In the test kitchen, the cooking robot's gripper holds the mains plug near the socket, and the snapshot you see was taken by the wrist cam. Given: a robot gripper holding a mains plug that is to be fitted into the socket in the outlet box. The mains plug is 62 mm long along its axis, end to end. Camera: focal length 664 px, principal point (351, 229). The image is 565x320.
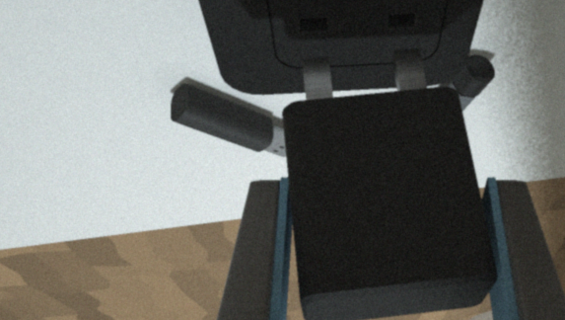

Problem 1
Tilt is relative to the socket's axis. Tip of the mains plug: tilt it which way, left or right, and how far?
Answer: 3° to the right
